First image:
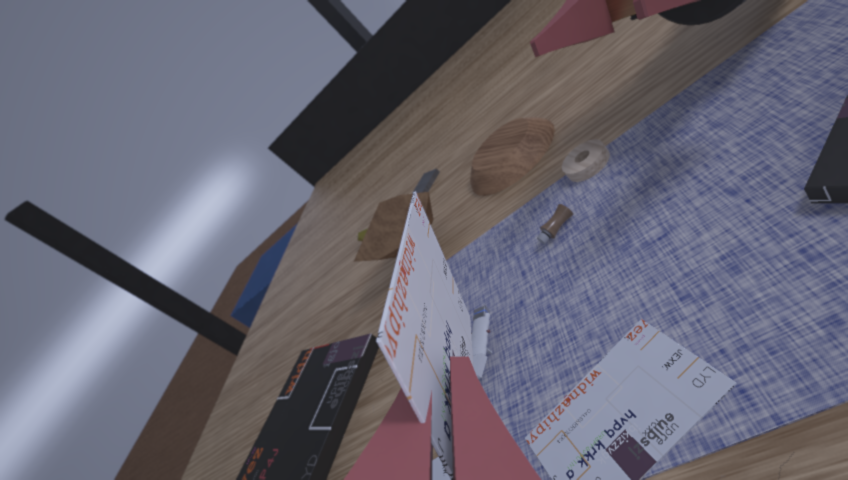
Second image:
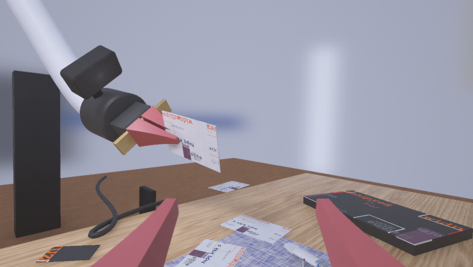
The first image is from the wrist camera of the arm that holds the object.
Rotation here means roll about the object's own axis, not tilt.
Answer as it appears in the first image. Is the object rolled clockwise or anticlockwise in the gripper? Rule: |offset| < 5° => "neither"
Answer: Anticlockwise
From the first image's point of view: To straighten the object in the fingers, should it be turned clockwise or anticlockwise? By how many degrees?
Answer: Clockwise, 21°
